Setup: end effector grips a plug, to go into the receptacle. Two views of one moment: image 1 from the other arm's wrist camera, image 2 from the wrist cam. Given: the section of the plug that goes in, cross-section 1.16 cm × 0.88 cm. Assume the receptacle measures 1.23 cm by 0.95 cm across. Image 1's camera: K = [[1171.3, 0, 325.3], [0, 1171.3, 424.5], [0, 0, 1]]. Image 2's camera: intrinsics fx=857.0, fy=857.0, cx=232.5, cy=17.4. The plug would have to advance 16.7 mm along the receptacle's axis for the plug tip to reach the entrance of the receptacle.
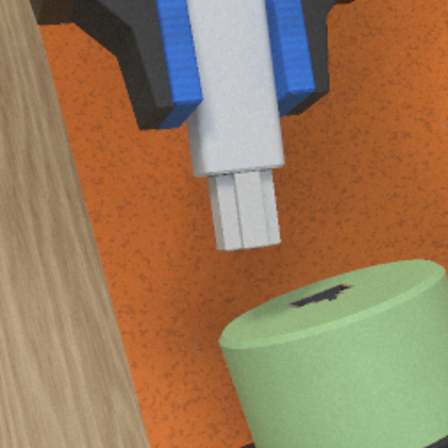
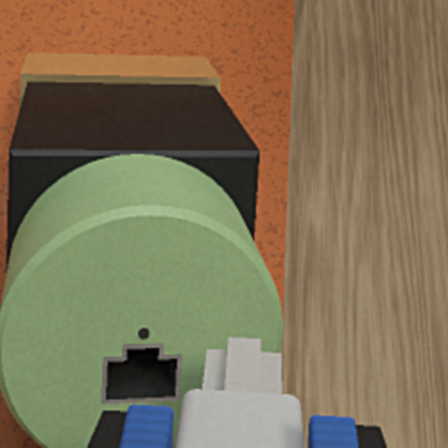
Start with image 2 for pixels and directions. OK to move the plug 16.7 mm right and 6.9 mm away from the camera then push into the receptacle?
No. That move goes the wrong way. Tilt the plug's tail end 12° right, pivoting on its tip. Move the plug 16.7 mm left and 6.9 mm away from the camera. Then push it straight in.
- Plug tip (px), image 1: (248, 247)
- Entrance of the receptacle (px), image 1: (320, 295)
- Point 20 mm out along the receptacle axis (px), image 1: (291, 208)
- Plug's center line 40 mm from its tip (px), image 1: (222, 43)
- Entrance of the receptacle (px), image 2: (141, 379)
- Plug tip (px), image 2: (243, 369)
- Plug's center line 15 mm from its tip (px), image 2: (240, 429)
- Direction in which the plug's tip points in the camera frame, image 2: [0.04, -0.16, 0.99]
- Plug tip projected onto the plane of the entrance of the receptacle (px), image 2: (225, 318)
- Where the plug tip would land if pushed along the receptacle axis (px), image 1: (274, 324)
